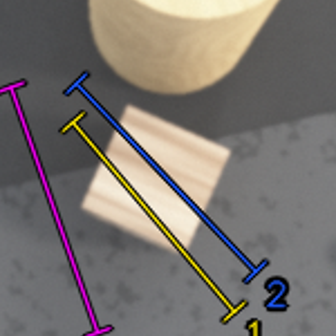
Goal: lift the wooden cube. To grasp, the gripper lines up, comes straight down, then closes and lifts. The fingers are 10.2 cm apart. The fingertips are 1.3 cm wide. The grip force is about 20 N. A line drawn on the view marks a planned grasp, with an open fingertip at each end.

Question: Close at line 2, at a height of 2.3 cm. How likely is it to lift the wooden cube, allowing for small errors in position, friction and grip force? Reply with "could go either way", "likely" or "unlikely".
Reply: likely
